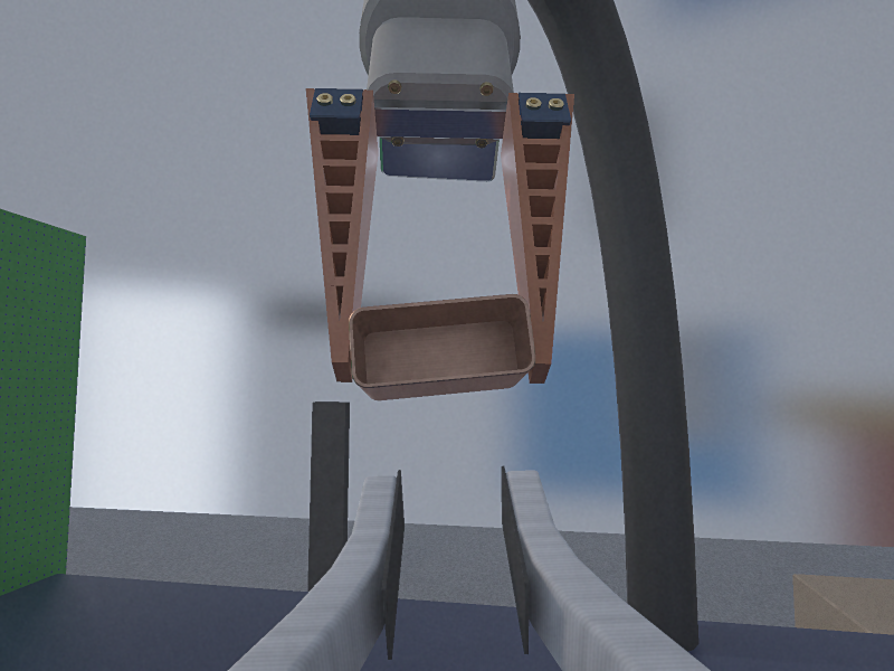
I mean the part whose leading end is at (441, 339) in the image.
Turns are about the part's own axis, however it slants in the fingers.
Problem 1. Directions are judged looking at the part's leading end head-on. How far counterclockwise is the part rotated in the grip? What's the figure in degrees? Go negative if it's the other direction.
6
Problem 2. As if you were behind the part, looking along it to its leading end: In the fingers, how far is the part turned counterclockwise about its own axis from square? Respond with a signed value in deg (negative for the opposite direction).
-6
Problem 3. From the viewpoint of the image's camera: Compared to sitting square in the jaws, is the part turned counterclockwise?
yes
